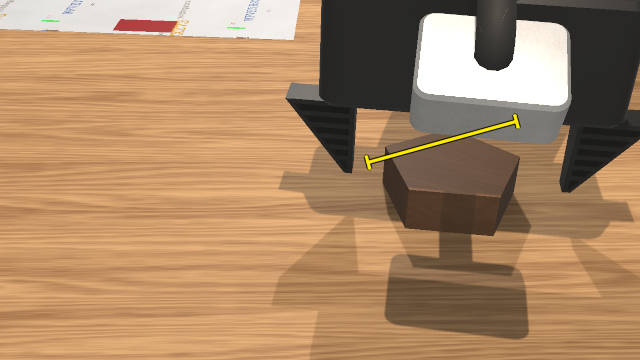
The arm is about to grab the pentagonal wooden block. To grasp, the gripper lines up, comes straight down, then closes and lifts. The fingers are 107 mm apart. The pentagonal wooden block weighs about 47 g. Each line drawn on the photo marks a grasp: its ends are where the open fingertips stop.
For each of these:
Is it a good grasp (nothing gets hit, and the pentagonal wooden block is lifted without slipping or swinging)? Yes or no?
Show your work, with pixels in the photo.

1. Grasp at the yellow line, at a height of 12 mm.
Open fingertips: (367, 162) and (516, 121)
Way in: clear.
The fingers overlap it by 11 mm from their tips.
They only catch its edge, so the first finger pushes it aside.
Answer: No
